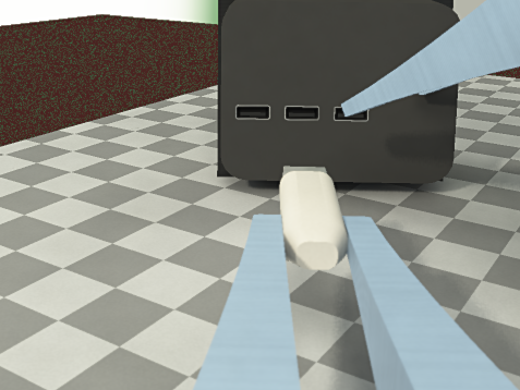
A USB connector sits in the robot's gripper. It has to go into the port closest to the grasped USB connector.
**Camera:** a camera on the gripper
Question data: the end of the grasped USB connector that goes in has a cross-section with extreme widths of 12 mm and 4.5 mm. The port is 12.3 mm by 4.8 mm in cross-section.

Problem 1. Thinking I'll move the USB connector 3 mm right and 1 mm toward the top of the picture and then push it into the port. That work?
Yes. It's already straight, so go ahead.
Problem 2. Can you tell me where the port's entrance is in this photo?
[301, 113]
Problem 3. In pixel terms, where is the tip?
[304, 173]
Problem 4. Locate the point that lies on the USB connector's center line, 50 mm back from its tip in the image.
[316, 250]
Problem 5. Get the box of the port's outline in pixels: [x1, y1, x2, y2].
[285, 106, 318, 119]
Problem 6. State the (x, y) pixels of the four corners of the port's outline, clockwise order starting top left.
[285, 106], [318, 107], [318, 119], [285, 118]
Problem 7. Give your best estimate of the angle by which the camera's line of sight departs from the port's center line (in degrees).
14 degrees
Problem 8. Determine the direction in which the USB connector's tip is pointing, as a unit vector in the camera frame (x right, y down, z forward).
[0.03, -0.17, 0.98]
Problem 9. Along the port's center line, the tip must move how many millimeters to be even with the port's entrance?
Can't tell exactly when looking along the axis: probably 43 to 71 mm. A side view would settle it.
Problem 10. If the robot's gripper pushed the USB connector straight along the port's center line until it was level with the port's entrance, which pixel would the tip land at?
[293, 115]
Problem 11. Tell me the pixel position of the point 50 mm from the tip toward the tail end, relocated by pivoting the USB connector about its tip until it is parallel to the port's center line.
[318, 249]
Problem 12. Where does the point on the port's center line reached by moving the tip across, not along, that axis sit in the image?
[315, 170]
